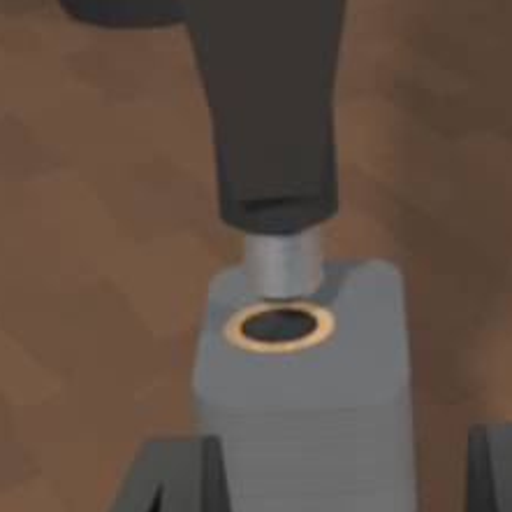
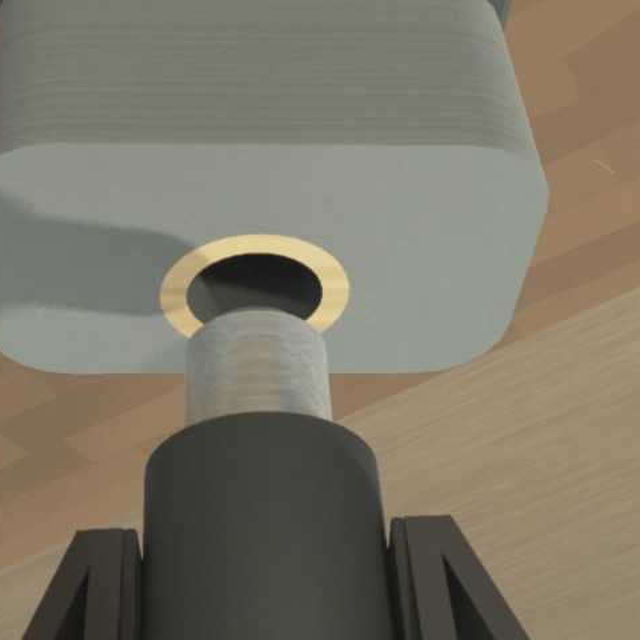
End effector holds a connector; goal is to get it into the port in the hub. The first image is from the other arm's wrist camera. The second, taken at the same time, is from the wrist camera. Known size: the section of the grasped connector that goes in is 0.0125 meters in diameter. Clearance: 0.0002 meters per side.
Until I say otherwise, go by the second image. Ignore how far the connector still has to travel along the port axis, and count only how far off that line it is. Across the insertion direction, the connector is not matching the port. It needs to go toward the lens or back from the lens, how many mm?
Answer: Back from the lens, 1.3 mm.
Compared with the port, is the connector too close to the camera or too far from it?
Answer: Too close
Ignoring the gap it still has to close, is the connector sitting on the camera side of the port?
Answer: Yes
